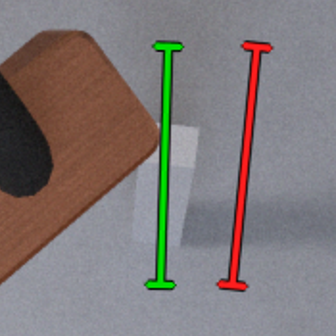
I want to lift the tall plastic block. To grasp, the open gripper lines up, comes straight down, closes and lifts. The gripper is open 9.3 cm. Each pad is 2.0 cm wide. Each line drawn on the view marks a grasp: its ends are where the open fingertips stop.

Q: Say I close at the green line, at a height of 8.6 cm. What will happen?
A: It's held firmly, and lifts cleanly.
